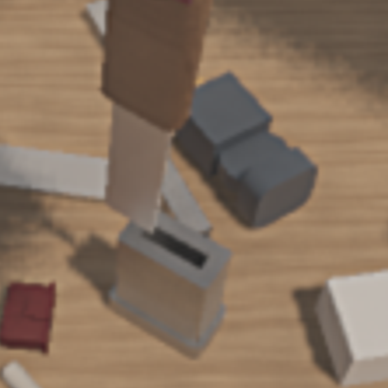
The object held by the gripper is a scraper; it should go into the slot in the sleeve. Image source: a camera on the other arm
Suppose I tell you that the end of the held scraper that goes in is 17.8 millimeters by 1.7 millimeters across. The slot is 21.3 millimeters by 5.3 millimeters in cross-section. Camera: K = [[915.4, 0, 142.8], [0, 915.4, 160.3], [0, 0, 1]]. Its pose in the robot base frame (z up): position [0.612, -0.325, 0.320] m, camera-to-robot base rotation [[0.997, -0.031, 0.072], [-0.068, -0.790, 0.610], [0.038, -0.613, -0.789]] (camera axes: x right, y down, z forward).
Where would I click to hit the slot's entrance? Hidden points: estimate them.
(174, 244)
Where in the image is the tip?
(129, 218)
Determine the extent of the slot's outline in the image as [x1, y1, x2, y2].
[140, 222, 209, 268]
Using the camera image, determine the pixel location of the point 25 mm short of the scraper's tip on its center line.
(135, 172)
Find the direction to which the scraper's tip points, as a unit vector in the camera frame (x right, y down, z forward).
[-0.08, 0.57, 0.82]
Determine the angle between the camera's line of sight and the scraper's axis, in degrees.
32
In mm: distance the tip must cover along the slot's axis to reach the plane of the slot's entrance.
0.7 mm
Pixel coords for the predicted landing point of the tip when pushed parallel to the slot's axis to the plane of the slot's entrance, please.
(129, 219)
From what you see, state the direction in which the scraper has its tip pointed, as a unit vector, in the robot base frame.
[-0.04, 0.05, -1.00]
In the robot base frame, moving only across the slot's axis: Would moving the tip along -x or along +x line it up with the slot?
+x
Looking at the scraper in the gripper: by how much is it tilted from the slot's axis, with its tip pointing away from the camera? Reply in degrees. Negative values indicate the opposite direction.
3
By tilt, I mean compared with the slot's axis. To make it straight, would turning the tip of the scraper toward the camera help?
Yes
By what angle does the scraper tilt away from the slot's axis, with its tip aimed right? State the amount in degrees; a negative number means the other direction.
-3
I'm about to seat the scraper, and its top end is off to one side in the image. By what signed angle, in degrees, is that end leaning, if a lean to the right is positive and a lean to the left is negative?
3°
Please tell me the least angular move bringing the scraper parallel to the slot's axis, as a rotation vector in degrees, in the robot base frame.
[-3, -2, 0]
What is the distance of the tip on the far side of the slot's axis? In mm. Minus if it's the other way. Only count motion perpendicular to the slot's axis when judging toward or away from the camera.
7.8
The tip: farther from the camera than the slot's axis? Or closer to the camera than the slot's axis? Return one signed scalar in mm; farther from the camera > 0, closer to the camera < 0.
7.8
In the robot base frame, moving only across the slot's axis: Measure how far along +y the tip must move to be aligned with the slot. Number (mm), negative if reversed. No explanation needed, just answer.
-9.8
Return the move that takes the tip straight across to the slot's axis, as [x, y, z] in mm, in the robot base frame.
[13.1, -9.8, 0.0]
